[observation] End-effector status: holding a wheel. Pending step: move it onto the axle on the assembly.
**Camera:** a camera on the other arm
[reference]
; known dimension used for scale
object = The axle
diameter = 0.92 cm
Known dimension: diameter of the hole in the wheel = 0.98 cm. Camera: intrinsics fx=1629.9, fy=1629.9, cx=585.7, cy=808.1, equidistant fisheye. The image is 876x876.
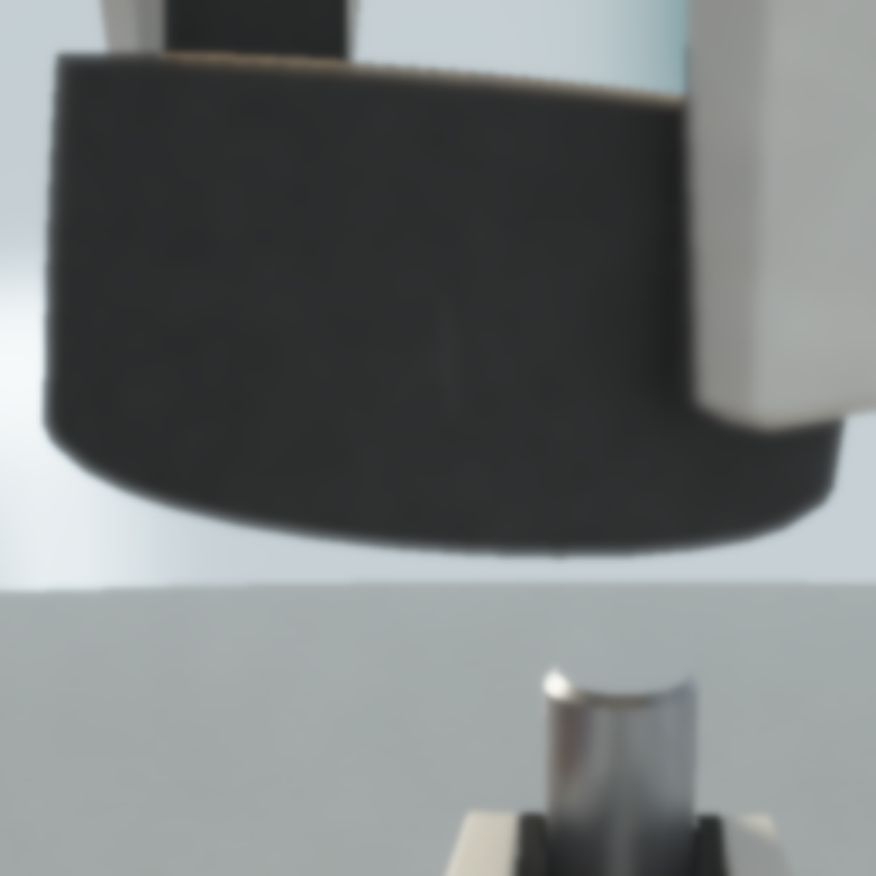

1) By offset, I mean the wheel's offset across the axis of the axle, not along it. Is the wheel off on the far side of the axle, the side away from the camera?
No

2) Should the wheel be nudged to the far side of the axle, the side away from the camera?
Yes

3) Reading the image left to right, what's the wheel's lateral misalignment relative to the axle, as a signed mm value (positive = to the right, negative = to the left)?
-10.2 mm

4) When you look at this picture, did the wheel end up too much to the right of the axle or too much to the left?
left

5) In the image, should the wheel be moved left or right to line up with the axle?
Right

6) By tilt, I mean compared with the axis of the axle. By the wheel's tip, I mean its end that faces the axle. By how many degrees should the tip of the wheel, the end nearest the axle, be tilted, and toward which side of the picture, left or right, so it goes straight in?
6.2° to the right

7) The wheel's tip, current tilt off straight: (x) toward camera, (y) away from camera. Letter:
y

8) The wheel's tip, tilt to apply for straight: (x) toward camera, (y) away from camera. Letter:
x
